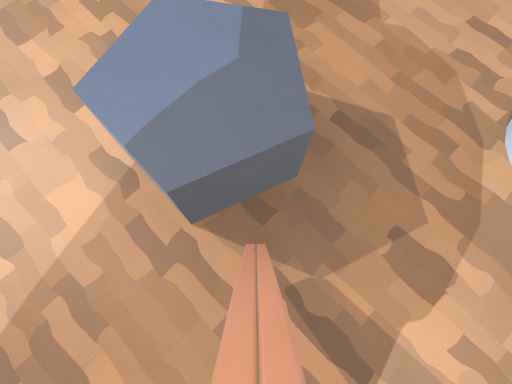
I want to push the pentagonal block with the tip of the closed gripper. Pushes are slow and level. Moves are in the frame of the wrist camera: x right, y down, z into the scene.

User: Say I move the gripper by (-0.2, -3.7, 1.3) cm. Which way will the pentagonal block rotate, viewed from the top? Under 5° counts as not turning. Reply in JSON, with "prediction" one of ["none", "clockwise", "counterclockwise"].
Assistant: {"prediction": "counterclockwise"}

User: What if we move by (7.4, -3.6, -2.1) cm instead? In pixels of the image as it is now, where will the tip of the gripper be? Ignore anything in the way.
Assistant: (498, 152)

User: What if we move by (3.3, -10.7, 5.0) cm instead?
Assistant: (318, 36)

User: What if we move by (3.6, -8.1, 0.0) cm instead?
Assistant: (352, 38)
